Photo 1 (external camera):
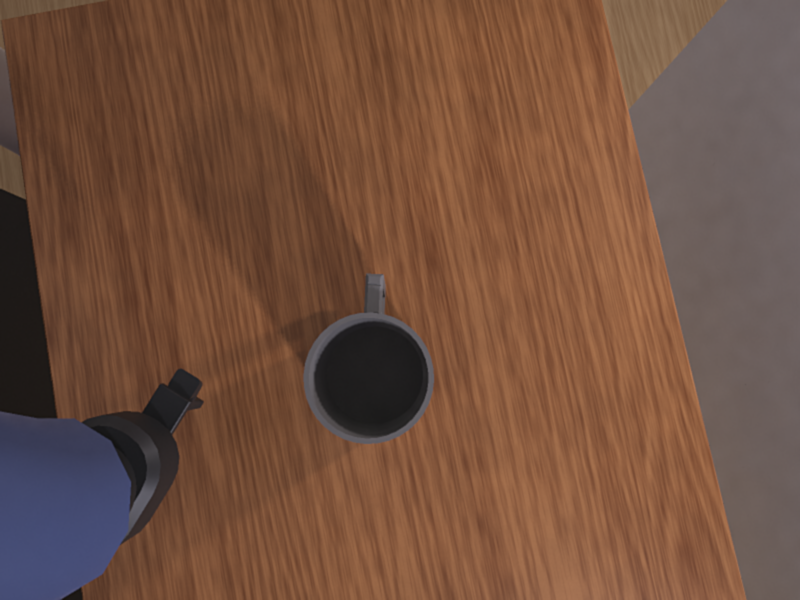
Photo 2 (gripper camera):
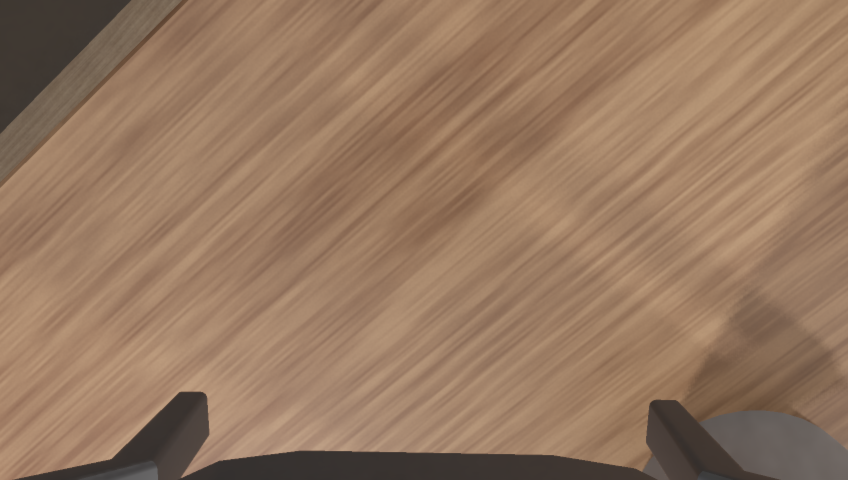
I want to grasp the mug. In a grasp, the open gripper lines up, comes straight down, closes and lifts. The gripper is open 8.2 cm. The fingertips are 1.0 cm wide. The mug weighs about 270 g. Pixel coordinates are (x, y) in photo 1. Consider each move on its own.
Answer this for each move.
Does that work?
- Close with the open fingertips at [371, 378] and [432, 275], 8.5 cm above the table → No.
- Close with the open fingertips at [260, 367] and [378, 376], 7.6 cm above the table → Yes.
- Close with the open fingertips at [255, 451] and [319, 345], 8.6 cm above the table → No.
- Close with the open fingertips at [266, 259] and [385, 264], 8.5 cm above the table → No.
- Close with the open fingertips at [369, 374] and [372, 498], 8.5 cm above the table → Yes.
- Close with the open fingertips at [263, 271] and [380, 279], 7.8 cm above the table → No.
